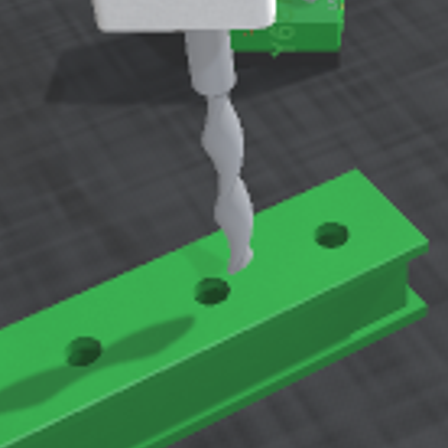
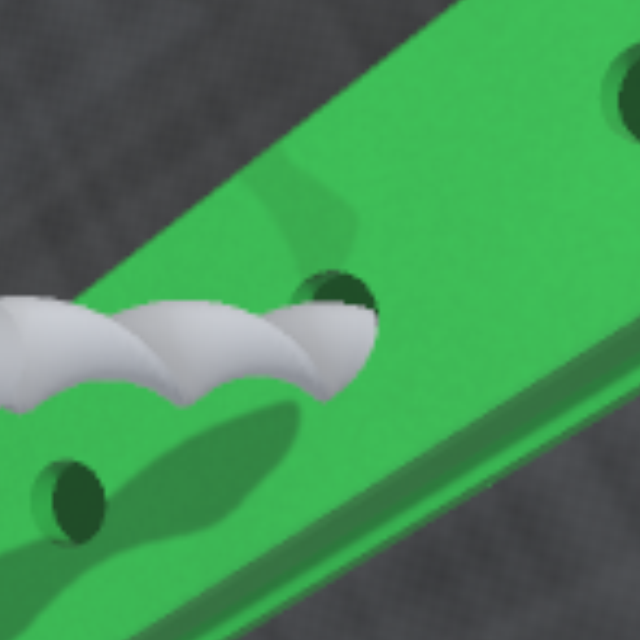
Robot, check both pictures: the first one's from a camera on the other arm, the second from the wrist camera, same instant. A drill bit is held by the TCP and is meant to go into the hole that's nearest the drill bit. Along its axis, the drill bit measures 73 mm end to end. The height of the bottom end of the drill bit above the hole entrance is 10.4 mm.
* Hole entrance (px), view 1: (211, 291)
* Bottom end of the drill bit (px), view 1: (240, 261)
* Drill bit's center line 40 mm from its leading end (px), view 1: (214, 84)
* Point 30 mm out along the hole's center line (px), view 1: (193, 169)
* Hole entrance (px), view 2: (331, 318)
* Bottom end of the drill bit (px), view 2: (346, 352)
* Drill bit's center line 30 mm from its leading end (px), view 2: (85, 355)
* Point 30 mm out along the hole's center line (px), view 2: (96, 305)
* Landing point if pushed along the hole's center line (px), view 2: (418, 355)
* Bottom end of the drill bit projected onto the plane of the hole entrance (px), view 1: (244, 301)
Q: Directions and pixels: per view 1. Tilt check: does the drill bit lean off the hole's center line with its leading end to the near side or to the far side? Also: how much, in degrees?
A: Far side, 1.2 degrees
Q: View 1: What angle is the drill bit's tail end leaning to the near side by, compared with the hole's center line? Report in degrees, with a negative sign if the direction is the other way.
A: 1.2
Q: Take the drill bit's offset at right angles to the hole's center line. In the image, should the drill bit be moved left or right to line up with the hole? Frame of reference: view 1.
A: Left
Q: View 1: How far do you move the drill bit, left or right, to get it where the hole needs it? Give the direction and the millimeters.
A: 5.9 mm left
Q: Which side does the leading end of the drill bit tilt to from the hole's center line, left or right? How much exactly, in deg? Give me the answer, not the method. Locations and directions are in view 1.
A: Right, 1.0 degrees
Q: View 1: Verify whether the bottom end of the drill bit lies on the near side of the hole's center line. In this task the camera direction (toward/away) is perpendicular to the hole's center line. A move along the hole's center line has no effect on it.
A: Yes
